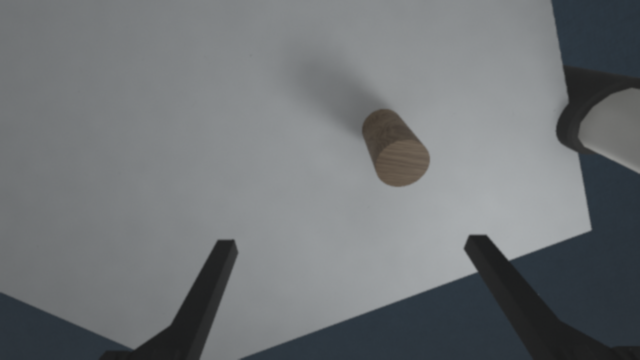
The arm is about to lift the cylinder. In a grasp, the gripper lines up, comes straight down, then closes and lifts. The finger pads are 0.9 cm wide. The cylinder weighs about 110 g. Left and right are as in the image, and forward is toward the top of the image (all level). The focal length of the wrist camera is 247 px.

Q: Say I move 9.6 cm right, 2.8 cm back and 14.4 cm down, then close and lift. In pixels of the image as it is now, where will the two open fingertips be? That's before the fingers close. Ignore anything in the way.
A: [379, 156] and [482, 153]

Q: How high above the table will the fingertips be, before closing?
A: 7.6 cm

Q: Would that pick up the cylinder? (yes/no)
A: no

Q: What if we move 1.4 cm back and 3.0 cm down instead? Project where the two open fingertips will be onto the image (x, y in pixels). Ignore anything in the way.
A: [256, 223] and [432, 219]

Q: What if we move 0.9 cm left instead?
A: [217, 246] and [445, 242]

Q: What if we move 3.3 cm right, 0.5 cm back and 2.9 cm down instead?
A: [313, 213] and [497, 209]

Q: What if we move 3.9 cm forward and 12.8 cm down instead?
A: [274, 89] and [401, 85]

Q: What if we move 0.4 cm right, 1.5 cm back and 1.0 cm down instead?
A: [254, 251] and [453, 247]

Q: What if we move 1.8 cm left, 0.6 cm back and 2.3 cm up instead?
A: [174, 302] and [441, 298]

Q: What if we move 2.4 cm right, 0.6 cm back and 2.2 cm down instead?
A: [296, 223] and [488, 219]

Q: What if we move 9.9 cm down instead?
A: [273, 150] and [403, 146]
